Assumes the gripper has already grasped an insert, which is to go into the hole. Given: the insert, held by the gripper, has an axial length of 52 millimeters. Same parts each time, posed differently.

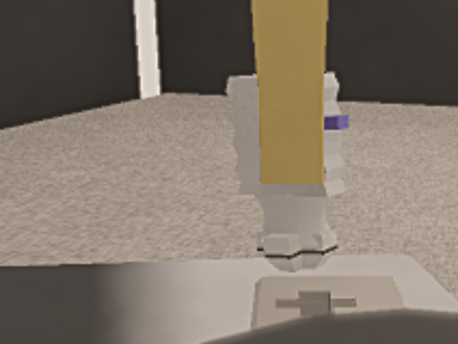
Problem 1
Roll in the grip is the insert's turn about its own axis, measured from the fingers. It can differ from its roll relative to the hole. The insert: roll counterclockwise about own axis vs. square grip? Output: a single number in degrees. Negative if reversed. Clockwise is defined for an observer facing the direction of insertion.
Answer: -31
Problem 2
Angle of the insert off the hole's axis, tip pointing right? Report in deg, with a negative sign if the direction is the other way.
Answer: 5
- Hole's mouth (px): x=315, y=302
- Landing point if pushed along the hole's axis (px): x=299, y=298

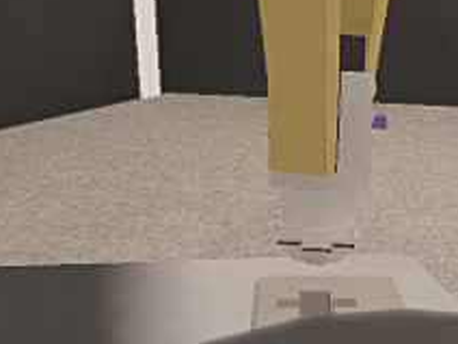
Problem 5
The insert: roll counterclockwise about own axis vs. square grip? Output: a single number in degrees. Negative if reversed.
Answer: 22
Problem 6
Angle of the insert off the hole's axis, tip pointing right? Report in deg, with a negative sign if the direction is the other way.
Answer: -3
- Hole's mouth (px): x=315, y=302
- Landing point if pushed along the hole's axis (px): x=315, y=296

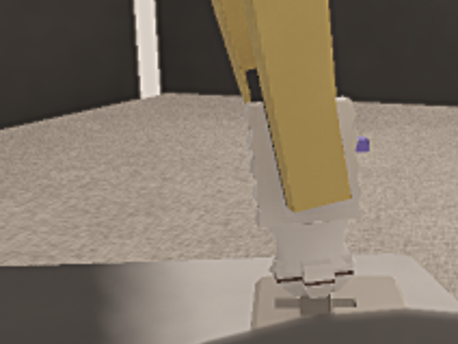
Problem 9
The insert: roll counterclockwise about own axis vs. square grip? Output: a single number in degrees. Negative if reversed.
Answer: -6
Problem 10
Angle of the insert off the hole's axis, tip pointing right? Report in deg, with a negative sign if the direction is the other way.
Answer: 5
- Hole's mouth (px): x=315, y=302
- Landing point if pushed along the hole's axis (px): x=315, y=302

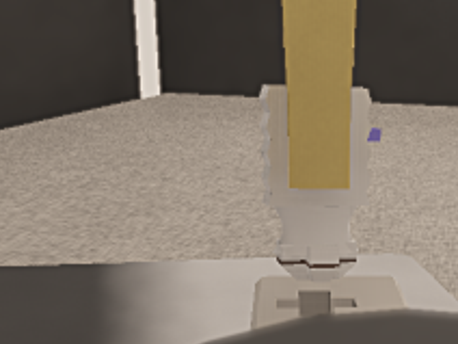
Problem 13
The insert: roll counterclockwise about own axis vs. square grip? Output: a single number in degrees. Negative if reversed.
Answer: 11
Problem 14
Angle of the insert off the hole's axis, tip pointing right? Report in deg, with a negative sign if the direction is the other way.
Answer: 0
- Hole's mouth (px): x=315, y=302
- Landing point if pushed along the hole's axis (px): x=316, y=300

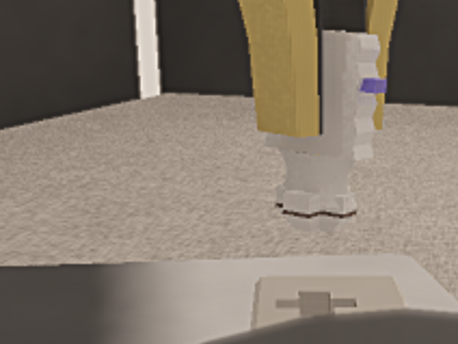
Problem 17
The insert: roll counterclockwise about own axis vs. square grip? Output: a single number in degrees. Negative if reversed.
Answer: 15
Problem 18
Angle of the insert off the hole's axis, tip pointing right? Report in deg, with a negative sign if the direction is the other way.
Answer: -3
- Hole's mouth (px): x=315, y=302
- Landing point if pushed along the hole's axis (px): x=315, y=299

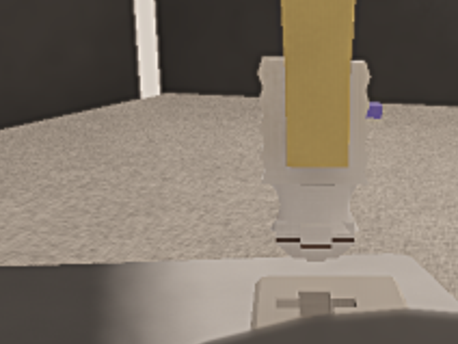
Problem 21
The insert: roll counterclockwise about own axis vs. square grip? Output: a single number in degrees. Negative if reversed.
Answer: 0
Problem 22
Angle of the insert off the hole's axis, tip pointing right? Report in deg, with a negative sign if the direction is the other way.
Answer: 0
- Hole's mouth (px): x=315, y=302
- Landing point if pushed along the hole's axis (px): x=315, y=302
